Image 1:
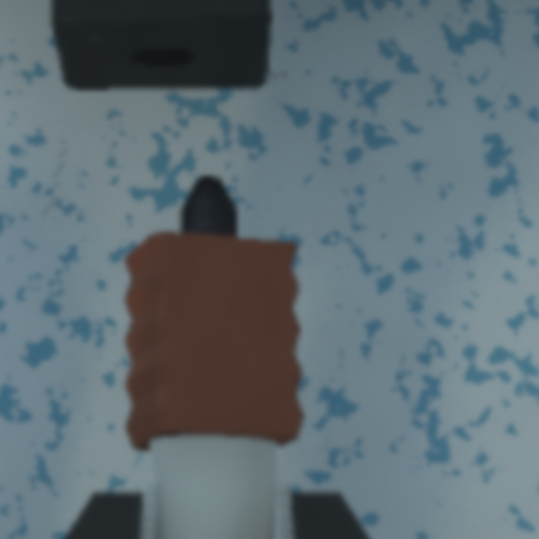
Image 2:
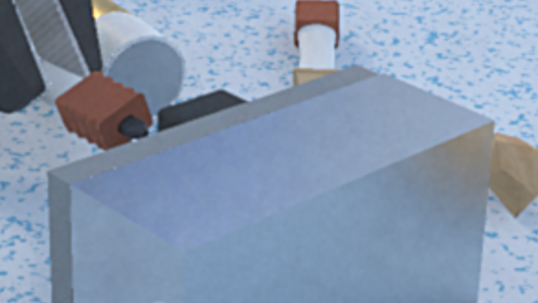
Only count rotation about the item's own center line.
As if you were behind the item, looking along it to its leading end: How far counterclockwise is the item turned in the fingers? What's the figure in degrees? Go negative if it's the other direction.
-20
